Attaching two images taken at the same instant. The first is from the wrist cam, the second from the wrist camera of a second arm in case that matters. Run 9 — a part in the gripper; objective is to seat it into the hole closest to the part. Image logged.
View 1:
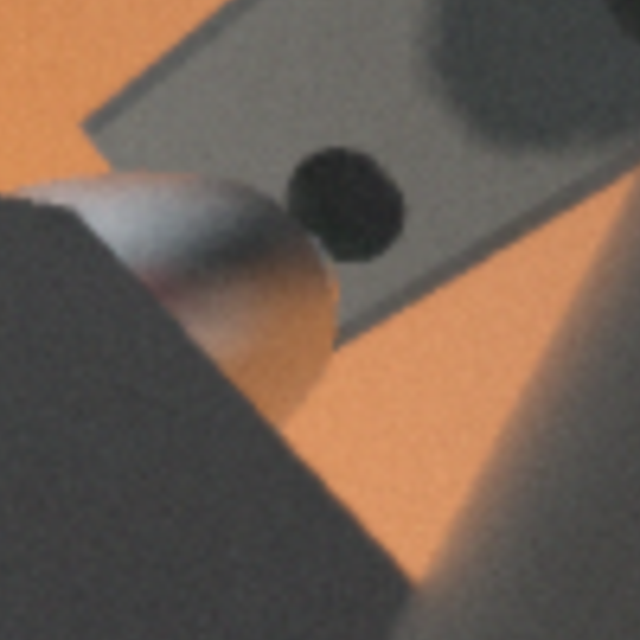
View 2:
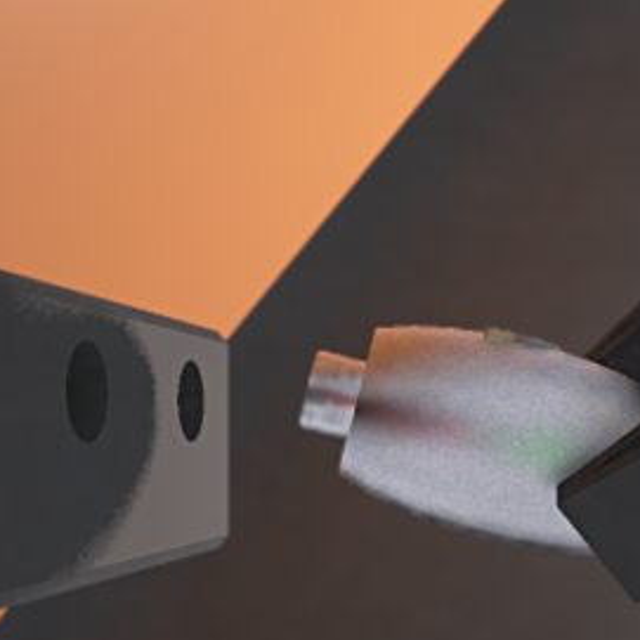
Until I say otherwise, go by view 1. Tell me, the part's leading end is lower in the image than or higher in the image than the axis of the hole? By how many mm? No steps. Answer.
0.3 mm lower

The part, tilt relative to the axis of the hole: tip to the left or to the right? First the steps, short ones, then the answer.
Tip at [289, 280]
10 mm back along its center line: [182, 317]
If it were straight, that would be at [224, 339]
The difference has a component of 47.9 px to the left
At about 15.66 px/mm, that's 47.9 / 15.66 = 3.1 mm
Its tail end leans asin(3.1 / 10) = 18° that way, so its tip points to the right
Final answer: right
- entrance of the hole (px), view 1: [344, 206]
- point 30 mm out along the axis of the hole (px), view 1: [151, 375]
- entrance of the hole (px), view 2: [191, 401]
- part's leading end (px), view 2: [309, 388]
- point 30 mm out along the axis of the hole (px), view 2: [475, 400]
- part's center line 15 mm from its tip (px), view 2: [449, 425]
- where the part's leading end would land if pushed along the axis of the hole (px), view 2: [189, 389]
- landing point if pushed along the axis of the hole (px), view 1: [361, 215]

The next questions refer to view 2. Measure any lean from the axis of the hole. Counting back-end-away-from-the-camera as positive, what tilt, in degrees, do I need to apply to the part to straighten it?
-10 degrees

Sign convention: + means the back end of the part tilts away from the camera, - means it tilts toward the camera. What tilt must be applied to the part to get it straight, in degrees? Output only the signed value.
-10
